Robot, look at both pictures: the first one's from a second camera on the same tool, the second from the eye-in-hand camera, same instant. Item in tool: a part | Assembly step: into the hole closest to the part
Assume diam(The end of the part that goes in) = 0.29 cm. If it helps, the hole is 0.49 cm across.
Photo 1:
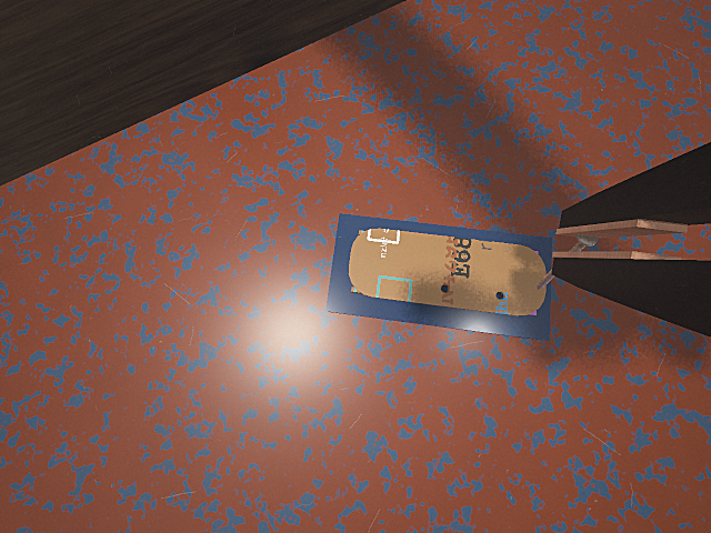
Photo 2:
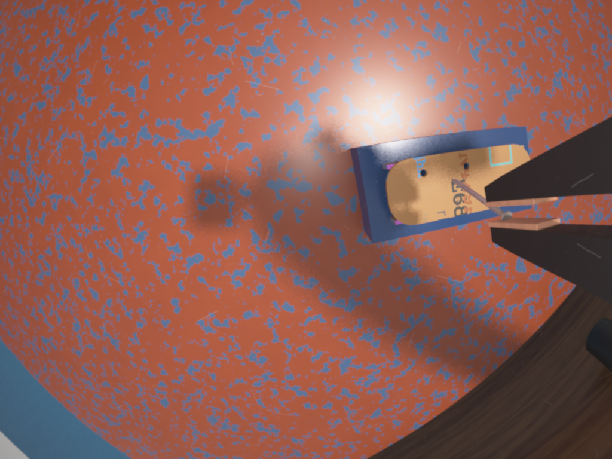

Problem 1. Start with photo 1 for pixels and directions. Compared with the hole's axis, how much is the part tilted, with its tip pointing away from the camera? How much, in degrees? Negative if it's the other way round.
2.8
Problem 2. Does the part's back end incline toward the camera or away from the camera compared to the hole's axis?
Toward
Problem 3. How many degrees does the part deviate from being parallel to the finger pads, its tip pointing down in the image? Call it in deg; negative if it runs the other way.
30.2
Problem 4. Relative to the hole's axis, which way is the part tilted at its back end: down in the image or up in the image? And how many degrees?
Up, 19.8°
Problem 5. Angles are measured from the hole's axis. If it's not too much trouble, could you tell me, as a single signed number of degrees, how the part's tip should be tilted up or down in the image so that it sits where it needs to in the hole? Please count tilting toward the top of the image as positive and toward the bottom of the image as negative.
+19.8°
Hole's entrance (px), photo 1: (500, 295)
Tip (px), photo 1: (537, 289)
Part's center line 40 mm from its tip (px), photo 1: (578, 246)
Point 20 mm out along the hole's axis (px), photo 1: (516, 292)
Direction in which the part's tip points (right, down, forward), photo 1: [0.13, 0.48, 0.87]
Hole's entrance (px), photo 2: (423, 173)
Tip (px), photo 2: (451, 178)
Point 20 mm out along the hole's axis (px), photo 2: (435, 175)
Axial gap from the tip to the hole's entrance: 41.4 mm
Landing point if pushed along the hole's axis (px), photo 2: (424, 173)
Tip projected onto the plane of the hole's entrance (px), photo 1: (499, 295)
